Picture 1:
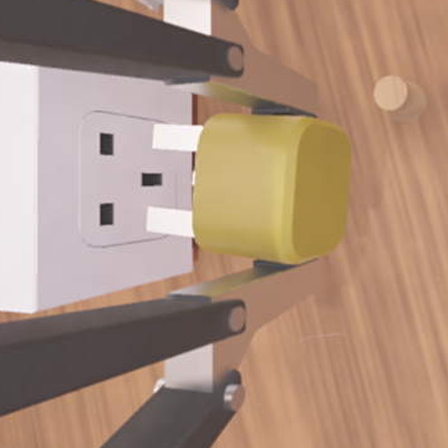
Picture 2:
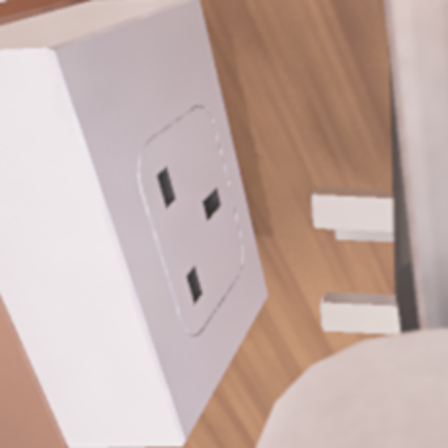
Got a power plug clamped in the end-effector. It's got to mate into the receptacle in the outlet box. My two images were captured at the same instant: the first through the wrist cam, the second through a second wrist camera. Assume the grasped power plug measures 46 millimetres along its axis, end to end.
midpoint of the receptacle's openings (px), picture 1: (133, 179)
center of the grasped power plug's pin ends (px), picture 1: (182, 177)
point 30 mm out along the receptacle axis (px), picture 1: (208, 177)
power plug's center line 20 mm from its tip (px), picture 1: (241, 183)
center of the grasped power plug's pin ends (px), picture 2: (330, 238)
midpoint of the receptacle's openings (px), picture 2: (199, 218)
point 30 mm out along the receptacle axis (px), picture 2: (338, 212)
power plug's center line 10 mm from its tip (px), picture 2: (380, 240)
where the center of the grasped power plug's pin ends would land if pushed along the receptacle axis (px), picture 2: (177, 243)
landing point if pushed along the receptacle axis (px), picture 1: (100, 179)
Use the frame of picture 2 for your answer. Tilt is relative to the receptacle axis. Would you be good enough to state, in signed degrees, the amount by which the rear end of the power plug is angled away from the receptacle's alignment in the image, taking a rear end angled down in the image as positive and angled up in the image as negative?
+5°
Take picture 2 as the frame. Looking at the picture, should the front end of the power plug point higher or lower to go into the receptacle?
lower
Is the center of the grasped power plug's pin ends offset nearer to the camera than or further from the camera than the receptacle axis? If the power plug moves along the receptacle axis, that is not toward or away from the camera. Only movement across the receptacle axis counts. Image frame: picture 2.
nearer
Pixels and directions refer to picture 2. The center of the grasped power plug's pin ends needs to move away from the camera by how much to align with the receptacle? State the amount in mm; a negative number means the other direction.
10.4
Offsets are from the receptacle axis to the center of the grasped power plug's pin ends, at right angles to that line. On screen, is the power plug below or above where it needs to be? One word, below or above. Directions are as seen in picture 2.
below
